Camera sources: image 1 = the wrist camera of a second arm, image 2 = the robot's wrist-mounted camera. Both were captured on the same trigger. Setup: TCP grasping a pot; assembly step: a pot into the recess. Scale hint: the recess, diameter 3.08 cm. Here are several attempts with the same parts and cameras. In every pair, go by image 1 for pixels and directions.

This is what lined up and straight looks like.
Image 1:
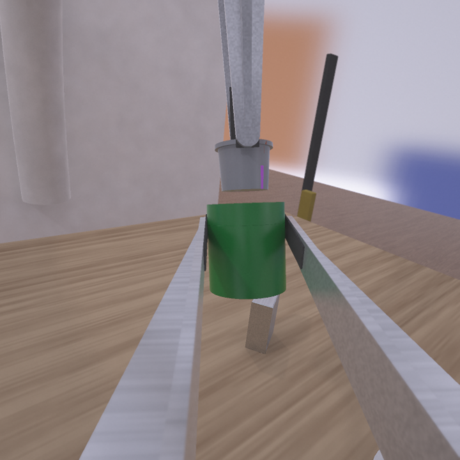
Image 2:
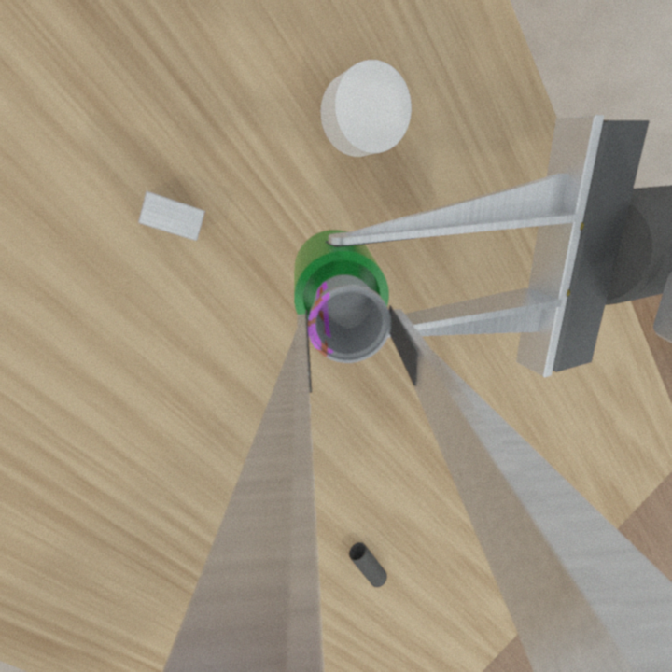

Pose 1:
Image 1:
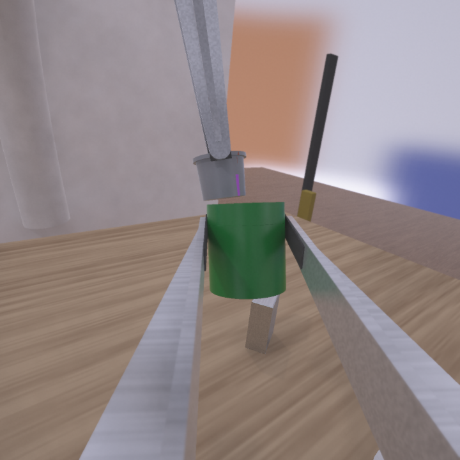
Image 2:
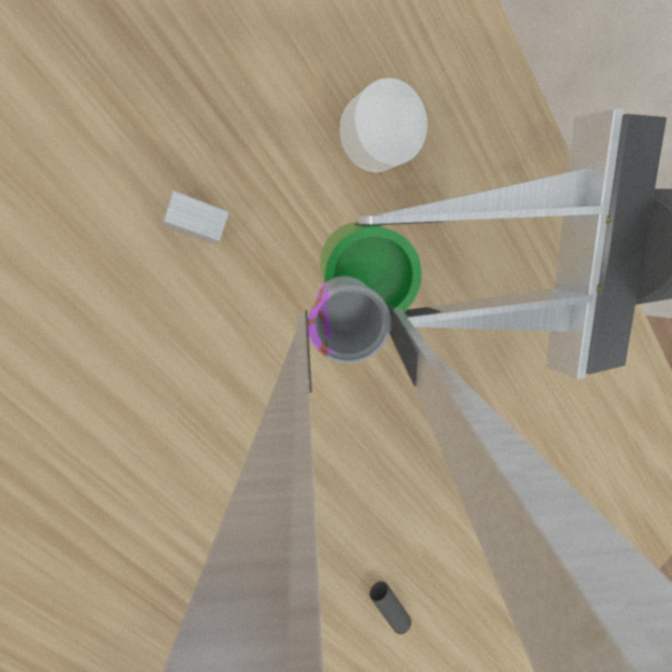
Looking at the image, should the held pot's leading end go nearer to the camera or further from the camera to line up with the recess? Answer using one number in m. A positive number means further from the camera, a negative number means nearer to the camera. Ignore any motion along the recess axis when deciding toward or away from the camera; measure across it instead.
-0.0115

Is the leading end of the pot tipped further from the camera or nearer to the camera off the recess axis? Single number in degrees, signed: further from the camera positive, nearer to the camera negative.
0

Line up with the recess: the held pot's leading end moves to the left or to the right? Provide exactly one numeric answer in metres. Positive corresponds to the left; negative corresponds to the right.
-0.0105

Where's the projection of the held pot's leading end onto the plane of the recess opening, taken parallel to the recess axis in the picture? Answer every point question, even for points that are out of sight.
x=224, y=204

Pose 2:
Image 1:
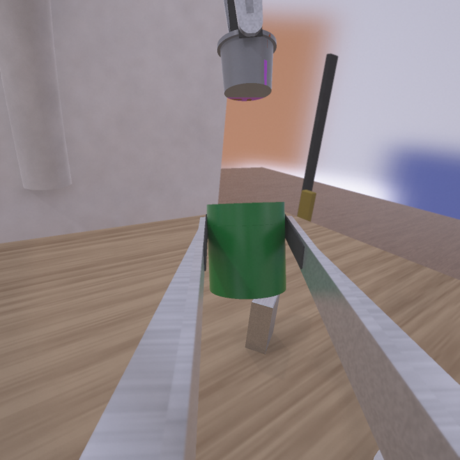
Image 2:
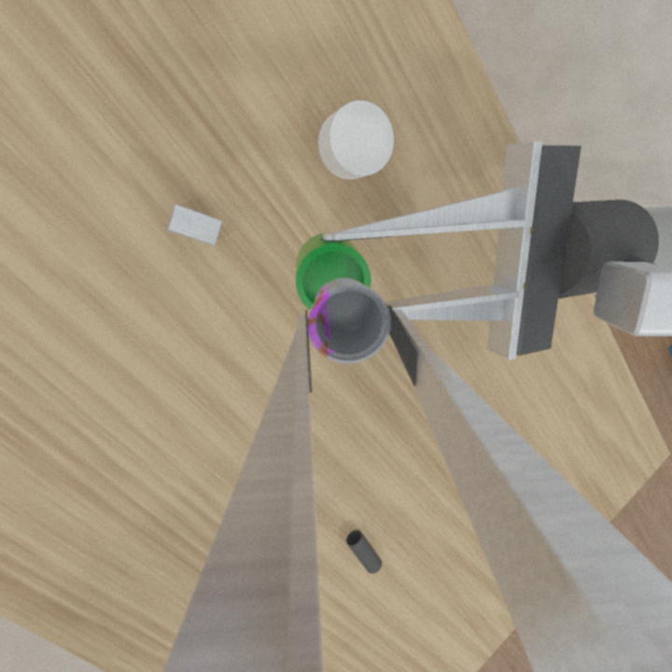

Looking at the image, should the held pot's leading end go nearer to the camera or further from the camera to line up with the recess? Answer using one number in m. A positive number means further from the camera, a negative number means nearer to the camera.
-0.0003

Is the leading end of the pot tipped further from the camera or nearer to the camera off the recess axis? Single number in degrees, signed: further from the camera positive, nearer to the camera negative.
0

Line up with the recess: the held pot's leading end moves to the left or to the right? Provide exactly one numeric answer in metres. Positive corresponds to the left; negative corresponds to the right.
0.0027

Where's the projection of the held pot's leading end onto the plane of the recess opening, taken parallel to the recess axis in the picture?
x=250, y=203

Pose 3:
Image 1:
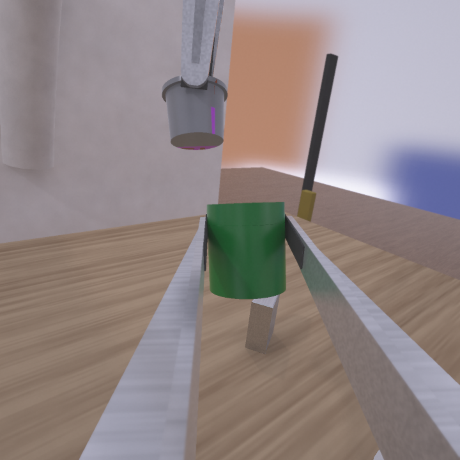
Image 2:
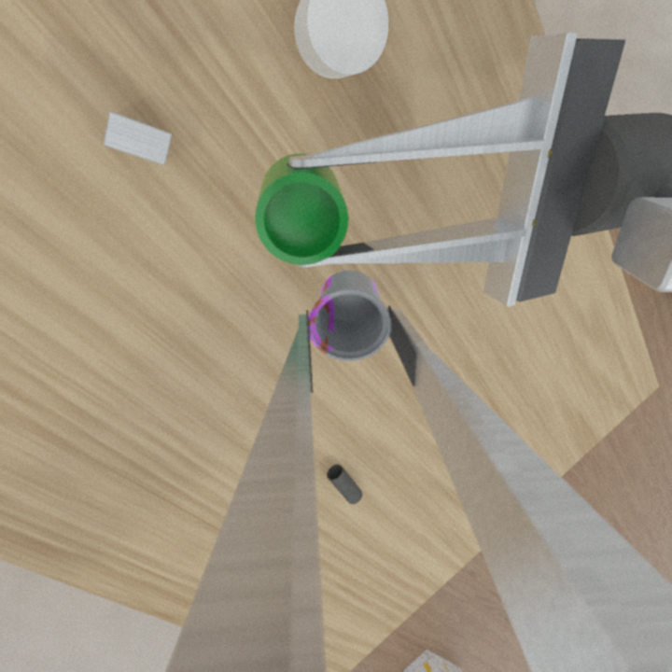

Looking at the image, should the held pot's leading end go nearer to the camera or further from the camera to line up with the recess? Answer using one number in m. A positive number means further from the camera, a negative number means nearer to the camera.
0.0171

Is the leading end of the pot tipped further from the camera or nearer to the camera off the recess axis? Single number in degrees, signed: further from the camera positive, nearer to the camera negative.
-6

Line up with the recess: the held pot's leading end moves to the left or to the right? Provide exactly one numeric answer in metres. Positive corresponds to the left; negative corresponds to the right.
-0.0210

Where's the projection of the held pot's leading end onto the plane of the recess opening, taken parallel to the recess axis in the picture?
x=199, y=204

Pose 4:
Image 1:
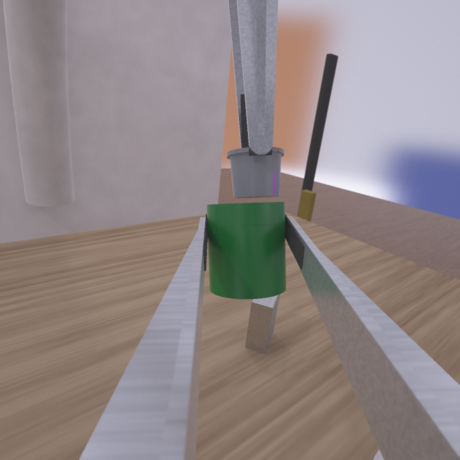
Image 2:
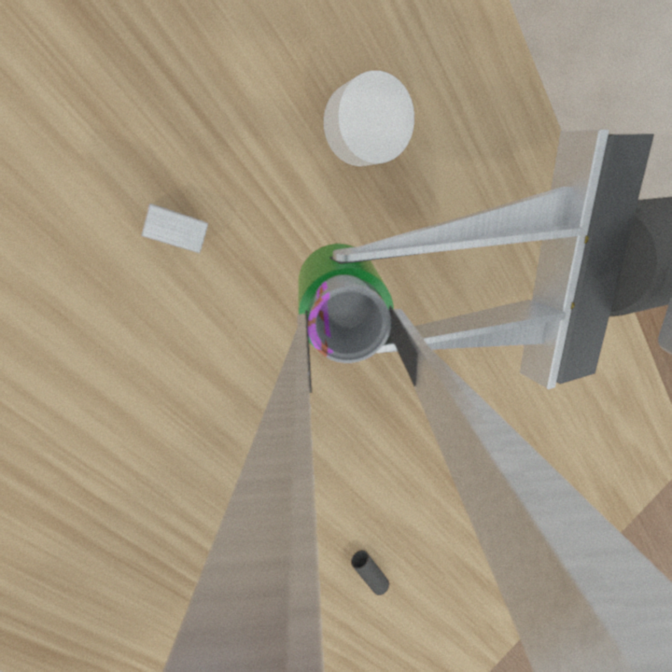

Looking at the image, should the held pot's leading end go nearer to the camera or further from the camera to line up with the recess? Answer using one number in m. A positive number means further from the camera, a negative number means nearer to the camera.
-0.0022

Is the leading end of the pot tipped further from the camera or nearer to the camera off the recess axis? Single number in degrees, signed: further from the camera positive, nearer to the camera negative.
0

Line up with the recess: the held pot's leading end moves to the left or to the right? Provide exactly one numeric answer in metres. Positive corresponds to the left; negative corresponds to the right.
0.0056

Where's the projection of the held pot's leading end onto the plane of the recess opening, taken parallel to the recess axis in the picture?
x=256, y=203

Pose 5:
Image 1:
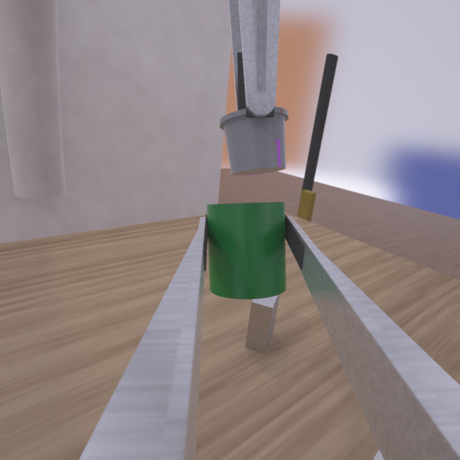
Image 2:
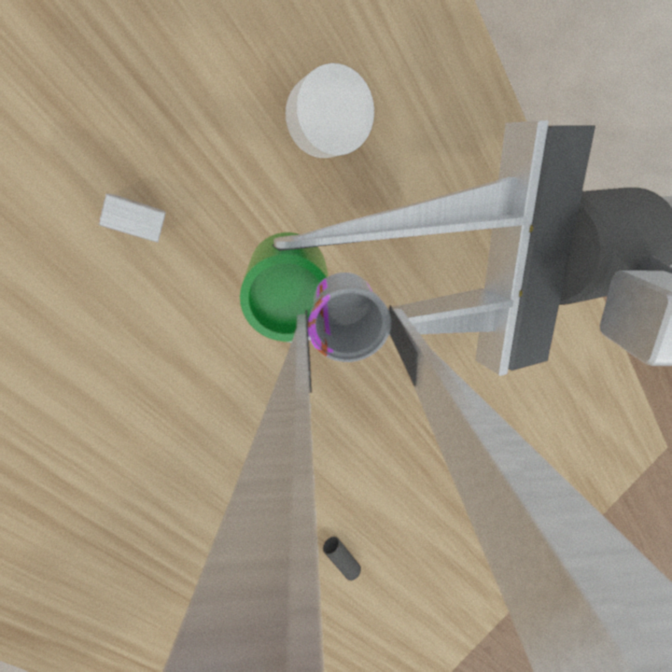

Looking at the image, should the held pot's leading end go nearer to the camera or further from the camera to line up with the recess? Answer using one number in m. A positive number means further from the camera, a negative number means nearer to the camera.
0.0214

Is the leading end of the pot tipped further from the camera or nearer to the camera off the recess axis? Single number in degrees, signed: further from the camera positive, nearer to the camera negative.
1

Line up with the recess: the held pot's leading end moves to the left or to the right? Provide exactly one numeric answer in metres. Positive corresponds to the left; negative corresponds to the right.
0.0063

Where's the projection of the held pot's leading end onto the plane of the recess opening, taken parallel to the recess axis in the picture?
x=259, y=202
